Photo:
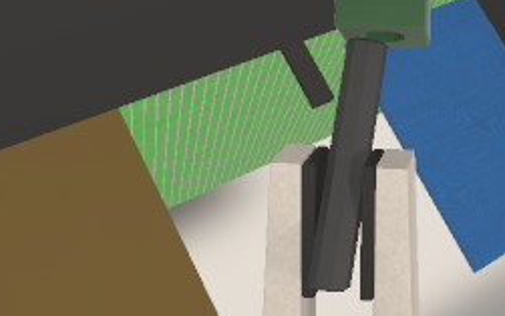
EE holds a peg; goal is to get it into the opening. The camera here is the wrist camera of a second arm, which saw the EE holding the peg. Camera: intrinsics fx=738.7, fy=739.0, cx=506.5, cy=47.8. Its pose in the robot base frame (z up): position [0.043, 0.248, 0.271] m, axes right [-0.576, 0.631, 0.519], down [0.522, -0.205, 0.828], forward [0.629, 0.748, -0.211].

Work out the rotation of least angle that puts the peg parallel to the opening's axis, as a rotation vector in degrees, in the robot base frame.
[-2, -9, -4]

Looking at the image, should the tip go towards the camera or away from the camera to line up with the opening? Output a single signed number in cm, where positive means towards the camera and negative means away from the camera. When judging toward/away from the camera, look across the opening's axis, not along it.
-0.01

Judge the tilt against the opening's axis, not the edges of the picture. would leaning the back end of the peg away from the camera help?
no

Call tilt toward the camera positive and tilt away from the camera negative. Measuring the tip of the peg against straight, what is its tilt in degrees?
+8.0°

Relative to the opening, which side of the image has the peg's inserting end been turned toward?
Right

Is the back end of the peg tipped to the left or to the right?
left

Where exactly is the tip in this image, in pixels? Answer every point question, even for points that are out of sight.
(368, 40)

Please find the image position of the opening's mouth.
(384, 36)

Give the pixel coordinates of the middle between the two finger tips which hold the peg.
(345, 156)

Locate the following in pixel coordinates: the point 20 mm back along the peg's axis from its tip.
(350, 153)

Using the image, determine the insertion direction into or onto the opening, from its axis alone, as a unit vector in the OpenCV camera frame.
[0.00, -0.97, 0.25]

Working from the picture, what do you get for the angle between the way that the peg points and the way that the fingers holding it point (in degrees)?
18.8

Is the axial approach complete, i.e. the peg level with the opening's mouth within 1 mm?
Yes

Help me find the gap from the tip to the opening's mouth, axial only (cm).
0.09

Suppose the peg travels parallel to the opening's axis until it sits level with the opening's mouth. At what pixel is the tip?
(368, 35)
